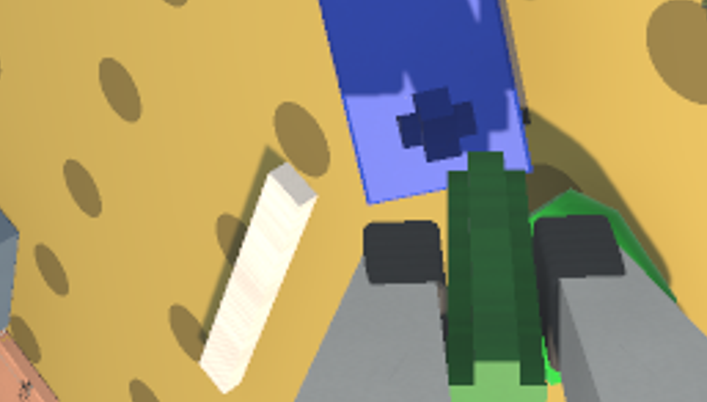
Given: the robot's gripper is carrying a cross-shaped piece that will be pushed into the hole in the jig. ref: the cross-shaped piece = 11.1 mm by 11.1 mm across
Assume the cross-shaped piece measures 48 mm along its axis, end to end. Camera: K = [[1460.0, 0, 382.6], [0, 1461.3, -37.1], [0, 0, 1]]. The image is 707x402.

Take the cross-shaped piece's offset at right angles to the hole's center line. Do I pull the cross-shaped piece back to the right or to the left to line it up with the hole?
left
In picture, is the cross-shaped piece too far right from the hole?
Yes
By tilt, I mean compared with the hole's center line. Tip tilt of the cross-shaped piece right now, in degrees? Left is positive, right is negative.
-4°
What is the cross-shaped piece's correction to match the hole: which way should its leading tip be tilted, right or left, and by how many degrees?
Left, 4 degrees
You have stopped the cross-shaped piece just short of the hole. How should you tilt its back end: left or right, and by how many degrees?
Right, 4°
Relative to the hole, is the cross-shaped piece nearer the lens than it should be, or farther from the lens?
Farther
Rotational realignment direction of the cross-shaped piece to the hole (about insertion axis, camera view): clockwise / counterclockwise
counterclockwise
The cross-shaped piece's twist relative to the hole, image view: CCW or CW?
CW
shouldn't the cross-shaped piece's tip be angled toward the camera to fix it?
no
